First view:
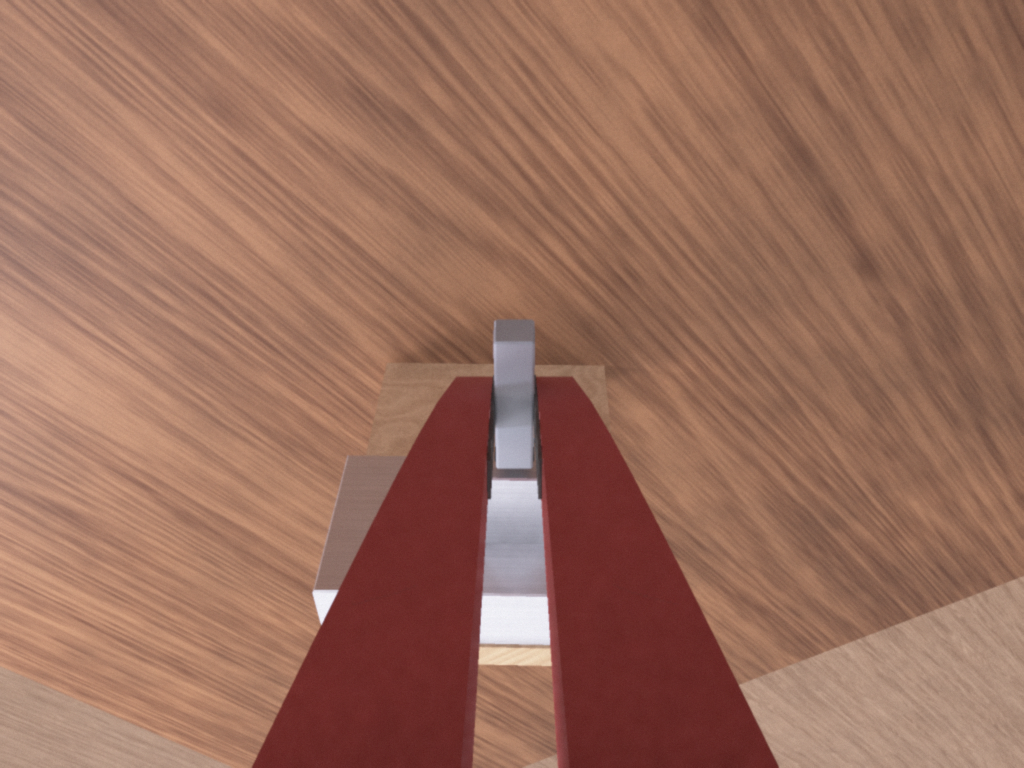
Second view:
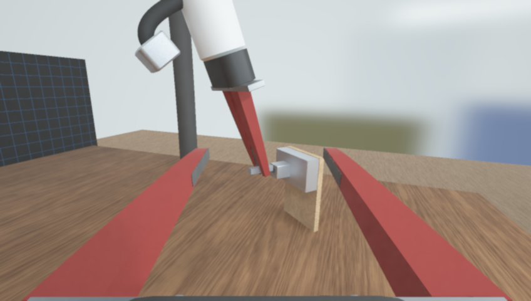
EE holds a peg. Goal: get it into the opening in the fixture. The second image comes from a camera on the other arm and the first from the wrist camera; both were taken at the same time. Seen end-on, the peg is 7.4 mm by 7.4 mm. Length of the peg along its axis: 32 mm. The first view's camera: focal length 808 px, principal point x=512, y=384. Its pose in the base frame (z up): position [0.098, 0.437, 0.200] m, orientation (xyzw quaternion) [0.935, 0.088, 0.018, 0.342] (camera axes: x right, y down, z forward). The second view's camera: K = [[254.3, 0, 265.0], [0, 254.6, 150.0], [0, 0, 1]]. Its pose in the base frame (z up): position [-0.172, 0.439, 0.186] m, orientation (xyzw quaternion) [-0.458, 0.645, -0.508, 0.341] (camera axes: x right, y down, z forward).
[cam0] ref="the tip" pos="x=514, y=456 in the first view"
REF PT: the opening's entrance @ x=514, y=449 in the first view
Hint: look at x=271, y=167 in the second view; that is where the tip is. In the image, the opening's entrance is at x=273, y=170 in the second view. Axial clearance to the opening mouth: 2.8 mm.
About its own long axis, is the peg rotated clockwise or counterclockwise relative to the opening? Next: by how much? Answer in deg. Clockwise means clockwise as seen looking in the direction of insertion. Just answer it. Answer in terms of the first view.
1° counterclockwise
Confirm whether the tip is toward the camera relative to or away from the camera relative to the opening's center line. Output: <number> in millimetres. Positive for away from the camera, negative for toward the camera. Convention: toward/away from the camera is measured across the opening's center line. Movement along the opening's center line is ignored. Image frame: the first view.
-5
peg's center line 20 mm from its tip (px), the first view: x=514, y=382
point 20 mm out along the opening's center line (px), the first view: x=514, y=376
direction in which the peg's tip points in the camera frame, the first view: [0.00, 0.77, 0.64]
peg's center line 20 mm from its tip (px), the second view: x=258, y=169
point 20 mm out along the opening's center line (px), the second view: x=259, y=173
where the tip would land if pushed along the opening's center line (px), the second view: x=273, y=167
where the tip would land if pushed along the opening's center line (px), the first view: x=514, y=466
